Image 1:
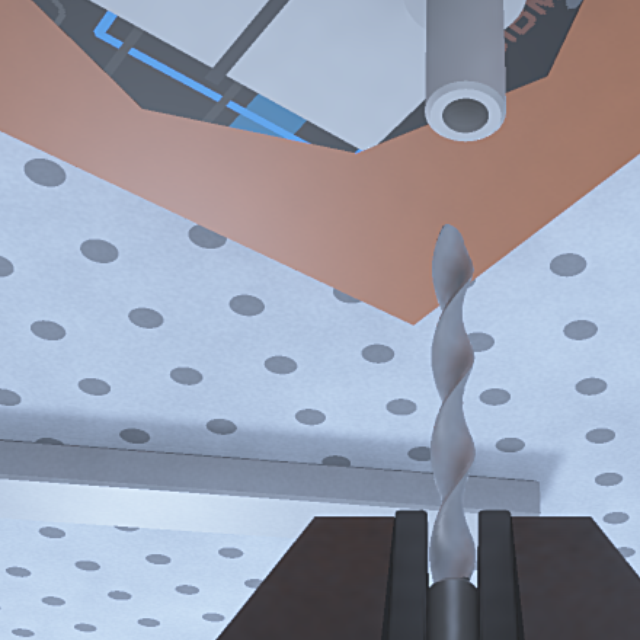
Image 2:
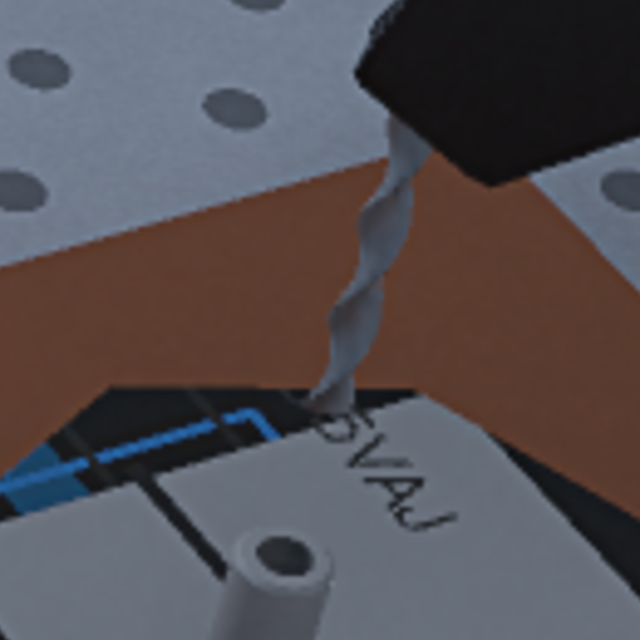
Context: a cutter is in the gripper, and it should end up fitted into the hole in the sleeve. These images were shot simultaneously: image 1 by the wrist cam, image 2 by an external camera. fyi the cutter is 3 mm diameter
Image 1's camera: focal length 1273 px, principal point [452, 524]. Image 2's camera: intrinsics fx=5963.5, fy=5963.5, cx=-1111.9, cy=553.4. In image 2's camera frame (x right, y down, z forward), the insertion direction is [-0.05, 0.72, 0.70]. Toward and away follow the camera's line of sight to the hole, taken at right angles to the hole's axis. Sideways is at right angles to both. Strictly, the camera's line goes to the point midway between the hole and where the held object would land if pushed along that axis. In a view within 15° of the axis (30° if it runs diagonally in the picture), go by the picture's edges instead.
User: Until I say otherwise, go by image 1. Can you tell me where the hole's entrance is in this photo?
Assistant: [465, 115]

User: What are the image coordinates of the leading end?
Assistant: [452, 237]

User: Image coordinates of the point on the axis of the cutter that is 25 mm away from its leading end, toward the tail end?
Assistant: [452, 546]

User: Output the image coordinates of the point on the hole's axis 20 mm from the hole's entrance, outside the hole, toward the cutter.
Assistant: [466, 330]

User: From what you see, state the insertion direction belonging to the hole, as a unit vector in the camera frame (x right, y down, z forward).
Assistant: [0.00, -0.89, 0.45]

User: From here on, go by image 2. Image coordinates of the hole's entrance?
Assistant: [285, 556]

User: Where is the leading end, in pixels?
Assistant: [327, 407]

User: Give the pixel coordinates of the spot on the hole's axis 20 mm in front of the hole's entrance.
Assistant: [358, 312]

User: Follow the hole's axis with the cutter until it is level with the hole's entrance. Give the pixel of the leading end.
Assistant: [286, 545]

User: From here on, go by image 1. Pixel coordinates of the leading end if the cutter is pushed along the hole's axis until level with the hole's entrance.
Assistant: [452, 118]

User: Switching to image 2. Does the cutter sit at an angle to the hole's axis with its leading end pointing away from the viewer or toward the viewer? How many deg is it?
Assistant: 0 deg

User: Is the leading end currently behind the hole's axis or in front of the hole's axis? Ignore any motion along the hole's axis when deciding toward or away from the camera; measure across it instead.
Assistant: Behind

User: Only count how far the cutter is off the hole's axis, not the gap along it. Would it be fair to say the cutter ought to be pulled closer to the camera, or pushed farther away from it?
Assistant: pulled

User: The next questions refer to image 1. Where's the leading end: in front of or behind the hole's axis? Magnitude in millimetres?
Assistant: Behind, 0.3 mm
